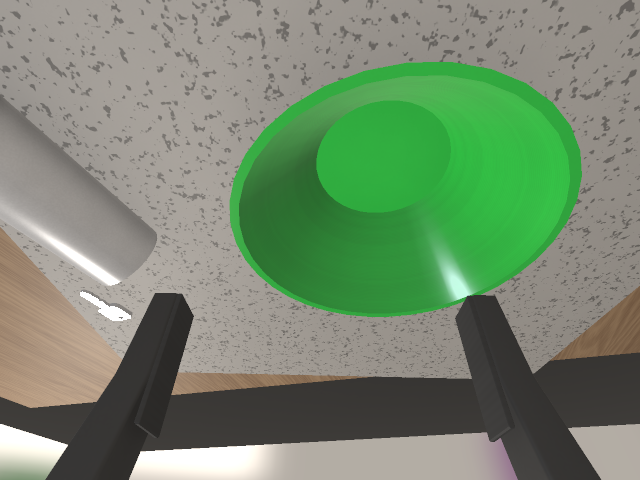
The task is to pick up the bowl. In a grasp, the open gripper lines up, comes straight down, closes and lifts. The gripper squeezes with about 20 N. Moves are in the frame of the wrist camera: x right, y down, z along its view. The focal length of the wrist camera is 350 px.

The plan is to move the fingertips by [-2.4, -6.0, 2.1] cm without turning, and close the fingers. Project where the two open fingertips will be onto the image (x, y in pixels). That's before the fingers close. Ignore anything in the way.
[144, 133] and [372, 133]

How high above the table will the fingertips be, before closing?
3.0 cm

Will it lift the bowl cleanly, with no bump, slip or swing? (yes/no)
no
